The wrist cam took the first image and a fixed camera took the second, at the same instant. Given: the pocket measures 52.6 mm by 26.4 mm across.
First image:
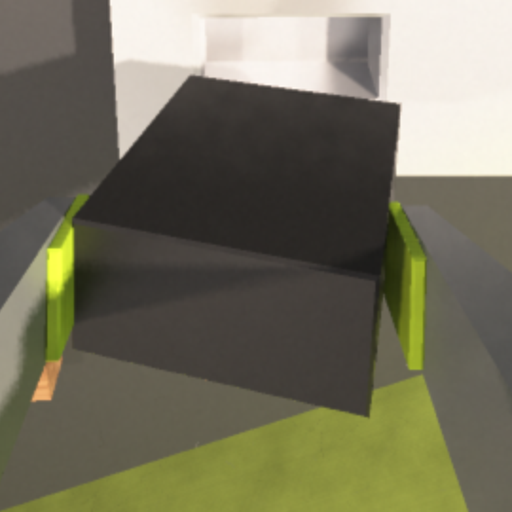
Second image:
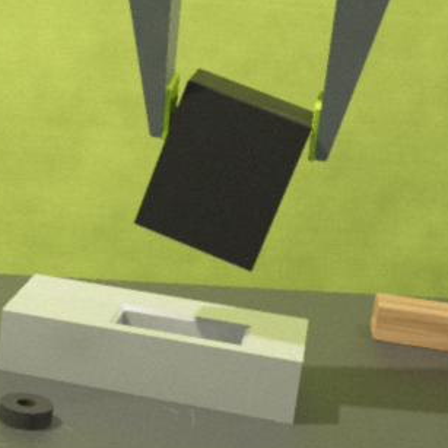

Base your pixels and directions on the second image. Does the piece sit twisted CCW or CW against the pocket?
It sits twisted 2° CW.

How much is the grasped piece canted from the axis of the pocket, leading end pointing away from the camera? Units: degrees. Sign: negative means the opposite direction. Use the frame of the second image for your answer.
+7

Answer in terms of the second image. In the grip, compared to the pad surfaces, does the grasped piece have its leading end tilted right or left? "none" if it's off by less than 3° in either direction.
Left

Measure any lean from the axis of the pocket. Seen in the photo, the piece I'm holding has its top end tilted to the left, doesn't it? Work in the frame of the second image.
No

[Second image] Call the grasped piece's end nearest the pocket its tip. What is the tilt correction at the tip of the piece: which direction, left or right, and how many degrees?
Right, 13°
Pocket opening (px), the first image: (290, 62)
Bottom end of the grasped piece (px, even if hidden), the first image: (290, 136)
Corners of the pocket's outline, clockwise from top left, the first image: (198, 20), (383, 20), (379, 102), (200, 102)
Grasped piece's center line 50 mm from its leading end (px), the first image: (238, 262)
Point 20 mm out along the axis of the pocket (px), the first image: (294, 98)
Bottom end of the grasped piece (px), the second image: (197, 238)
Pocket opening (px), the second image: (180, 324)
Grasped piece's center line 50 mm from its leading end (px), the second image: (240, 130)
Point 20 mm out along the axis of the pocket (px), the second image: (186, 278)
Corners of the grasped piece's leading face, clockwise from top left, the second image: (146, 207), (257, 253), (250, 271), (134, 224)
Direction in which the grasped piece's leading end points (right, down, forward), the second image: [-0.28, 0.88, 0.38]
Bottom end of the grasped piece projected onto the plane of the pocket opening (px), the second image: (185, 324)
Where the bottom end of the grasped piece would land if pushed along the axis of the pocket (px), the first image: (284, 62)

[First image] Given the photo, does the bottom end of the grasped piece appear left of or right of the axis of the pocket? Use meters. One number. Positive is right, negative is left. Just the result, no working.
-0.0019
